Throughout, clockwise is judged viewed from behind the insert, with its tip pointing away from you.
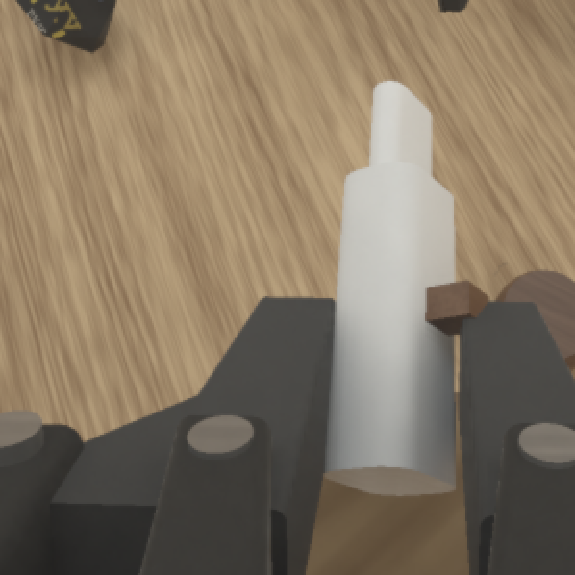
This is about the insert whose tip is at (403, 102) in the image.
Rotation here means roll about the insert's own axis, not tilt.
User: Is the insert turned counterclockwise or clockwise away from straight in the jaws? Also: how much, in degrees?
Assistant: counterclockwise, 29°
